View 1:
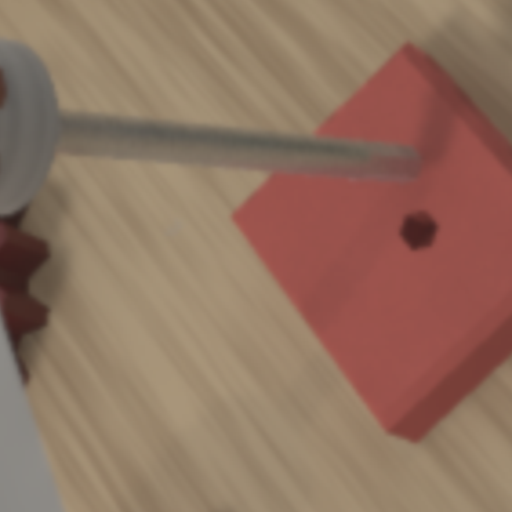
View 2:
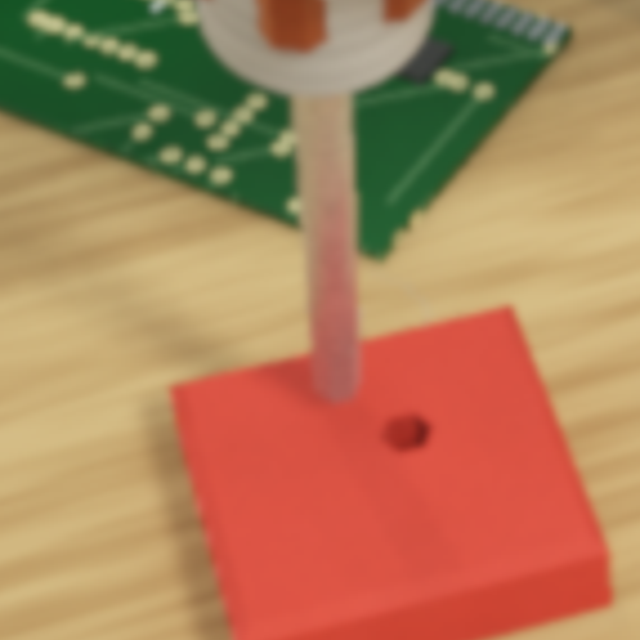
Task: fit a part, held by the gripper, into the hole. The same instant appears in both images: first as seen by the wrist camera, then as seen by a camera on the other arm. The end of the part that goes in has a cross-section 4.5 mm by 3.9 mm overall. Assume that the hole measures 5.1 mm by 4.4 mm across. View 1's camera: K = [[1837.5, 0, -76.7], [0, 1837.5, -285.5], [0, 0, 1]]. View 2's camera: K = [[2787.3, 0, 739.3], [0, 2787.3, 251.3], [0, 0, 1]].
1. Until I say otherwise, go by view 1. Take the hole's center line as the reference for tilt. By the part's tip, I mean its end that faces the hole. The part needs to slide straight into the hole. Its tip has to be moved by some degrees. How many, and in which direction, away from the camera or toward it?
6 degrees, away from the camera.

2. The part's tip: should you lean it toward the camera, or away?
away

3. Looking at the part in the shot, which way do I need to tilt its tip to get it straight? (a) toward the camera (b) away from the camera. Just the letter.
b

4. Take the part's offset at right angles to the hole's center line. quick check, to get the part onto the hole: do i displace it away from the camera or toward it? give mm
toward the camera, 3.1 mm

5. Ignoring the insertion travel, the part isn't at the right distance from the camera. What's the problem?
It's too far from the camera.

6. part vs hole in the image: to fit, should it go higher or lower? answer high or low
low

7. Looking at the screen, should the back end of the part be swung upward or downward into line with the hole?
upward

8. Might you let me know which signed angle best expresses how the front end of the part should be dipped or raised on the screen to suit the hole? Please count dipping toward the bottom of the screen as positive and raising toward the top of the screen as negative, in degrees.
+15°
